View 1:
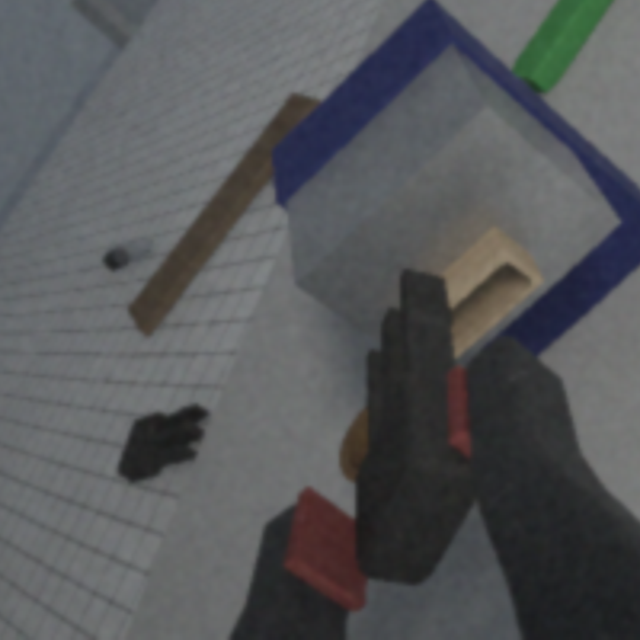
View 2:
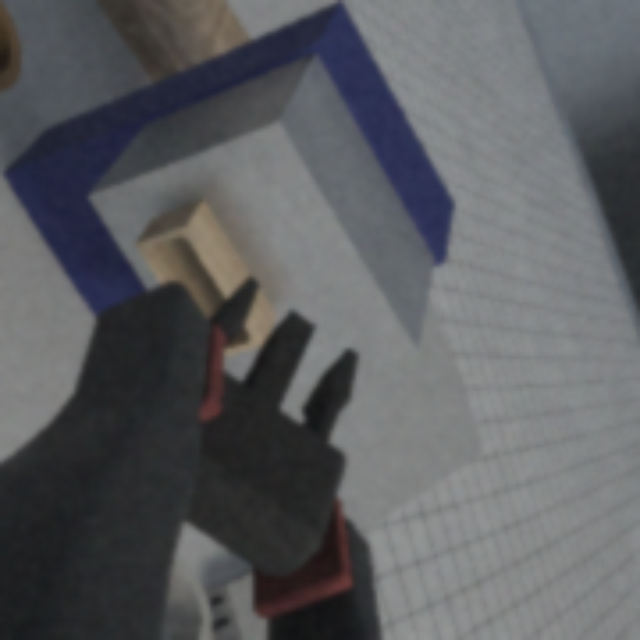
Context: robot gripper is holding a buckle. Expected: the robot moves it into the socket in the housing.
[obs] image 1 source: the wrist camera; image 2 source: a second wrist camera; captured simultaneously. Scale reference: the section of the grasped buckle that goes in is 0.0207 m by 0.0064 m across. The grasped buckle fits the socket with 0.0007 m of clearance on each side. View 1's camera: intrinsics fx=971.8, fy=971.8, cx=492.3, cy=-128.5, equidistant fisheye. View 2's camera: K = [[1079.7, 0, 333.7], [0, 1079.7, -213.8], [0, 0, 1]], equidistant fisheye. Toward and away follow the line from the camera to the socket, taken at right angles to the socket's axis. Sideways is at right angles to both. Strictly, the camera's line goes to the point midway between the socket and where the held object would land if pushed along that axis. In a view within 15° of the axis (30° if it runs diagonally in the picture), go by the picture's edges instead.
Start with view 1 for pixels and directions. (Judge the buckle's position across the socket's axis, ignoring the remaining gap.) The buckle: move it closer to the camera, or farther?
Farther
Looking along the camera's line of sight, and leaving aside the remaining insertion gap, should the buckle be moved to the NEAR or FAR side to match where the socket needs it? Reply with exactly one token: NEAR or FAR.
FAR
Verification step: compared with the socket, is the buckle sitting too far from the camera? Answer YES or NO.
NO
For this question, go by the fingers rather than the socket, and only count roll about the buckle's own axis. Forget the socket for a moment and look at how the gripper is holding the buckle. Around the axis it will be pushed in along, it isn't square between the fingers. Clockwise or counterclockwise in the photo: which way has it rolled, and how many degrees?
counterclockwise, 27 degrees
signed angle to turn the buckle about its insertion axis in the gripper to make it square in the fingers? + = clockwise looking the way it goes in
+27°
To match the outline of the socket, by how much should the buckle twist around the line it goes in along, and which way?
Clockwise, 27°.
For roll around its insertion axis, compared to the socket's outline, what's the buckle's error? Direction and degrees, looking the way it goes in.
Counterclockwise 27°
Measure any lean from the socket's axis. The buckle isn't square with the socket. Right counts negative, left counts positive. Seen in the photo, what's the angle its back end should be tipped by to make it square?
-8°
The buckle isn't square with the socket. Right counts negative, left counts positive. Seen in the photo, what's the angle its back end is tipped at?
8°
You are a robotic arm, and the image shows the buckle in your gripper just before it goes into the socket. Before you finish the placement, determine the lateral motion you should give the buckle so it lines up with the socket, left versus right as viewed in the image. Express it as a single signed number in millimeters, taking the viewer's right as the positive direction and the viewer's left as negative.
+11.2 mm
